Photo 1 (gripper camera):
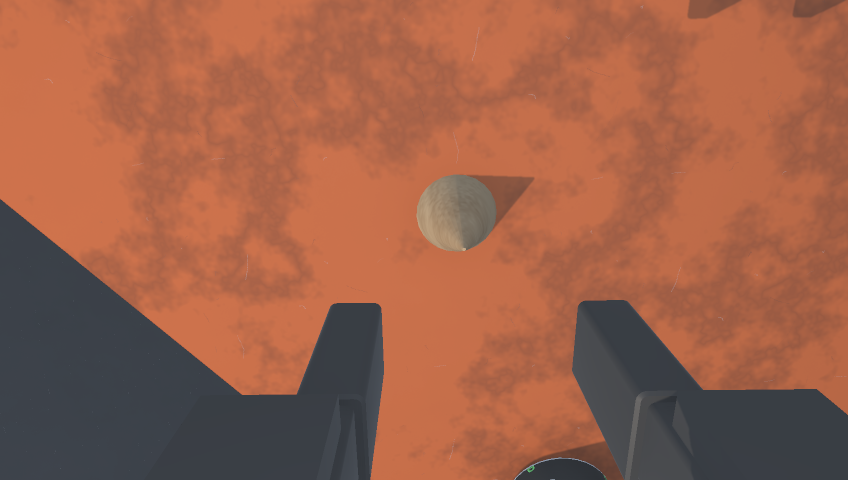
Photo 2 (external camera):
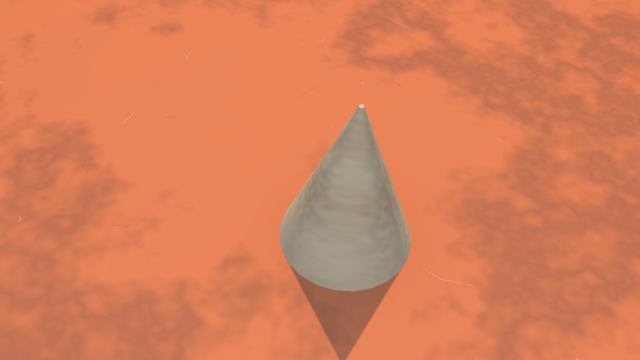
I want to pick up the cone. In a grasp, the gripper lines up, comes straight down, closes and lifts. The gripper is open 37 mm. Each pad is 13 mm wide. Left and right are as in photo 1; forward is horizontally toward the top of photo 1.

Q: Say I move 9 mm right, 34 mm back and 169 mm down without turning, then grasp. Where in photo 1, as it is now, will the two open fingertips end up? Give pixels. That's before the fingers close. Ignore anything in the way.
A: (426, 234) and (497, 233)

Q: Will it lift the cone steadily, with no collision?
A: Yes

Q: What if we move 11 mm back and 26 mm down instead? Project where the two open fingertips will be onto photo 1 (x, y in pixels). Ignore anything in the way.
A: (391, 327) and (541, 325)
